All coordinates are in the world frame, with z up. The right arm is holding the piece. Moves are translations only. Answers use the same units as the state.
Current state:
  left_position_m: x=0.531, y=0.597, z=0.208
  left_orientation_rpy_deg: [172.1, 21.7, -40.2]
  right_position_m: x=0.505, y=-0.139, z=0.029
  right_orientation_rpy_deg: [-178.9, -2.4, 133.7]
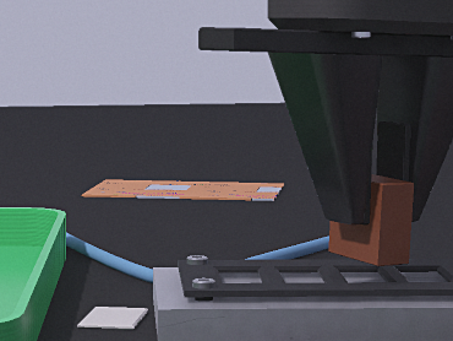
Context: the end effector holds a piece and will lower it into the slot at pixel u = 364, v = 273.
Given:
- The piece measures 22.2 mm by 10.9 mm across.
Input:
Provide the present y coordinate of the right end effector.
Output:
-0.139
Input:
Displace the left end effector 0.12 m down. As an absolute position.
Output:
x=0.531, y=0.597, z=0.088
